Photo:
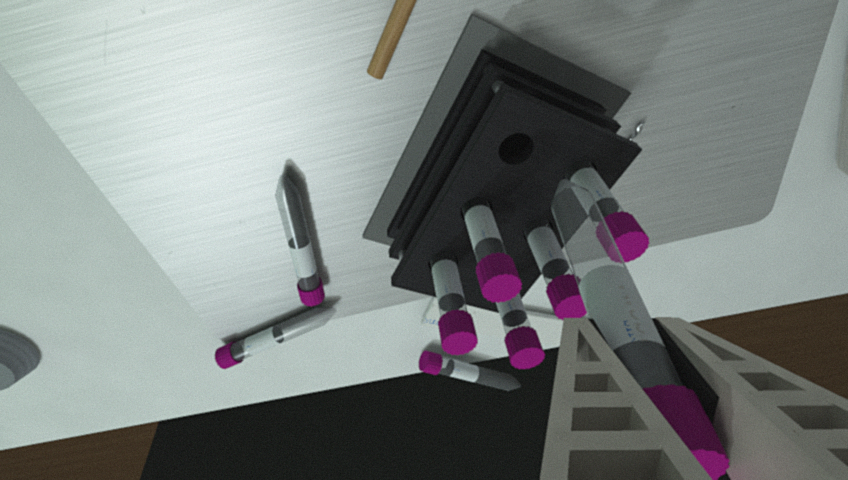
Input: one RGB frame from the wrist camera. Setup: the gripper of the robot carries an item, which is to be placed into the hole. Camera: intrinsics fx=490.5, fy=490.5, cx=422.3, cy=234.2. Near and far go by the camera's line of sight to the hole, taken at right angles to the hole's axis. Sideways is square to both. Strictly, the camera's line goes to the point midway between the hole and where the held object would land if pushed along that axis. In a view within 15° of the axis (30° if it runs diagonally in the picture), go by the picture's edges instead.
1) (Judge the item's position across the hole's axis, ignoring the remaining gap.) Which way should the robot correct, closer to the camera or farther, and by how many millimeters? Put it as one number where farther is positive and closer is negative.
+14.4 mm
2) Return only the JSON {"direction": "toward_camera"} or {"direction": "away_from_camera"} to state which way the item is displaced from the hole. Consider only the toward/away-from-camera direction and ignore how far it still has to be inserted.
{"direction": "toward_camera"}
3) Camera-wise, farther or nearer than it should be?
Nearer
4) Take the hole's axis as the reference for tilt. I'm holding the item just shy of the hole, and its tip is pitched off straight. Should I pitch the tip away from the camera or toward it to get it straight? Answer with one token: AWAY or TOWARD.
TOWARD
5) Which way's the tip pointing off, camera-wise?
Away from the camera.
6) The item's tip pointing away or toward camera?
away
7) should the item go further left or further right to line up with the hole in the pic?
further left
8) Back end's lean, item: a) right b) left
b
